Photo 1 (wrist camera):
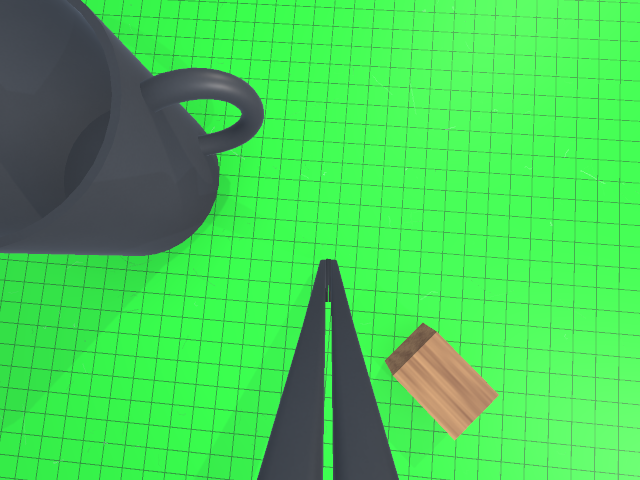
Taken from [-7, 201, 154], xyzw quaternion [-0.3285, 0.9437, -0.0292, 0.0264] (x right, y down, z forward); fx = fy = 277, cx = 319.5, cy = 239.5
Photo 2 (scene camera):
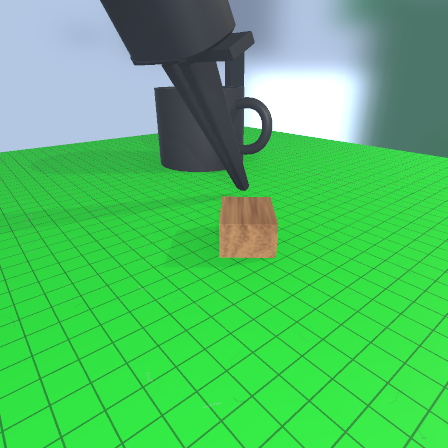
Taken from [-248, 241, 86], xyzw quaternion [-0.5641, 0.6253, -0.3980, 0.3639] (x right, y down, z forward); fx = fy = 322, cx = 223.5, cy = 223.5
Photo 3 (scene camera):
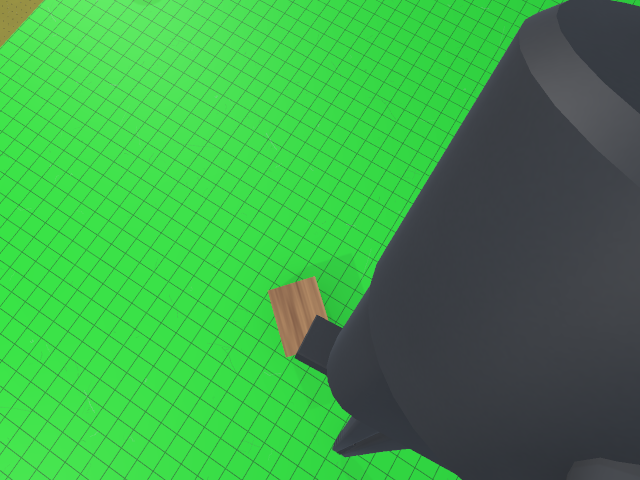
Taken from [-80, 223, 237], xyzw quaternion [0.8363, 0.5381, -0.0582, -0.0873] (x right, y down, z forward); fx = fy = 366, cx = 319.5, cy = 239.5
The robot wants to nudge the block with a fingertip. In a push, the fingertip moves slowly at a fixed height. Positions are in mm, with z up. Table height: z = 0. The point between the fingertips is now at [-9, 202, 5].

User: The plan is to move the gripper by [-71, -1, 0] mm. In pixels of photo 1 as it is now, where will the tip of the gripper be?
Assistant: [437, 348]

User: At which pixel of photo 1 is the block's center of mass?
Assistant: [437, 376]

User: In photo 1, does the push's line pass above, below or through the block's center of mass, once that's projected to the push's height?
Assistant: Above it

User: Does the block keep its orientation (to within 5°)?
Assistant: No.
